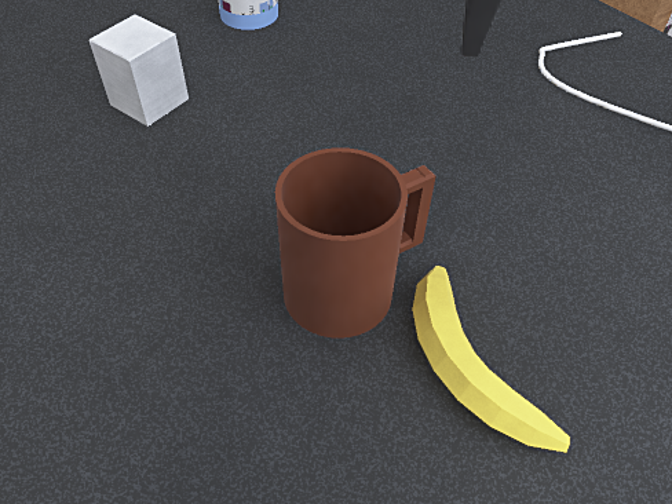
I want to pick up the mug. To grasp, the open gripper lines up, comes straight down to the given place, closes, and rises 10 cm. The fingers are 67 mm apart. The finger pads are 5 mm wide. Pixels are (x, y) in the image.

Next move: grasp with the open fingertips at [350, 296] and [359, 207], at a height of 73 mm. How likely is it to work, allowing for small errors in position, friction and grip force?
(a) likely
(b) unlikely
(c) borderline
a
